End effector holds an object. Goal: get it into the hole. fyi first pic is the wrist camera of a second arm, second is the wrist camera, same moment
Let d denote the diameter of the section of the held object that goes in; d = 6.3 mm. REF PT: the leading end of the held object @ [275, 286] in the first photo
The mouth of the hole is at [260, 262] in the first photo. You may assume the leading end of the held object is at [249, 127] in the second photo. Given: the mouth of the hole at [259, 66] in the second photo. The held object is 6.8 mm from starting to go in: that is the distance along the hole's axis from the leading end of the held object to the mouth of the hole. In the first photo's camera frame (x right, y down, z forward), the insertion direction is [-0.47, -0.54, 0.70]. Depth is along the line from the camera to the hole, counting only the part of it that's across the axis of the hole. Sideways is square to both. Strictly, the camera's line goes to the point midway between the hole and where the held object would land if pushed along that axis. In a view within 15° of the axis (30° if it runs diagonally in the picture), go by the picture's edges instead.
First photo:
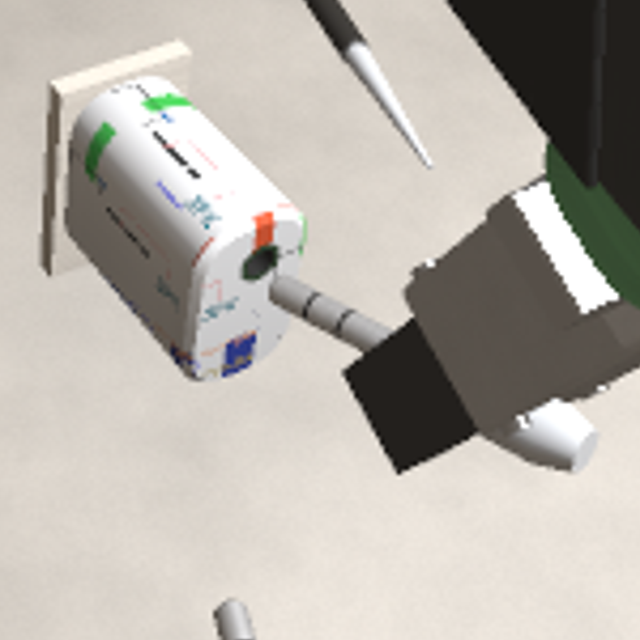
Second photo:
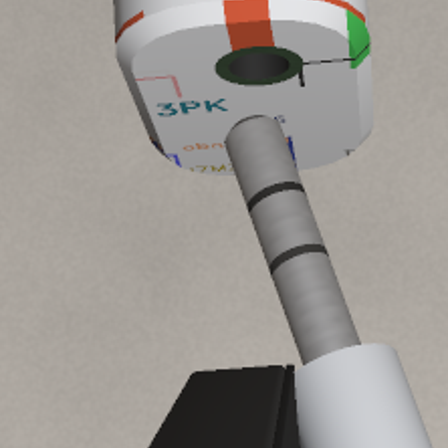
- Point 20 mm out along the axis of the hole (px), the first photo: [322, 328]
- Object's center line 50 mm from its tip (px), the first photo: [502, 407]
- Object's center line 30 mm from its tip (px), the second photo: [339, 374]
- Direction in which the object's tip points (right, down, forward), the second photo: [-0.32, -0.91, 0.26]
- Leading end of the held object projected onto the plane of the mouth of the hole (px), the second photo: [246, 67]
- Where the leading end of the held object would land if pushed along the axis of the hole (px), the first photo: [254, 264]
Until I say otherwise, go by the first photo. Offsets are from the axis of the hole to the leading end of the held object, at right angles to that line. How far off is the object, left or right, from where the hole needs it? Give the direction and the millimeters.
1.1 mm left
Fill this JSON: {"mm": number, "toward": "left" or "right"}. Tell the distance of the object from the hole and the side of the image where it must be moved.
{"mm": 1.1, "toward": "right"}
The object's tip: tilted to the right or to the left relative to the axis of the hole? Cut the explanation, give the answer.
Left
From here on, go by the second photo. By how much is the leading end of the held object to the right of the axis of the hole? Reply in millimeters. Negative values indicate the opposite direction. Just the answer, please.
-1.4
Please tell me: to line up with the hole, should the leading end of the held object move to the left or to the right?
Right
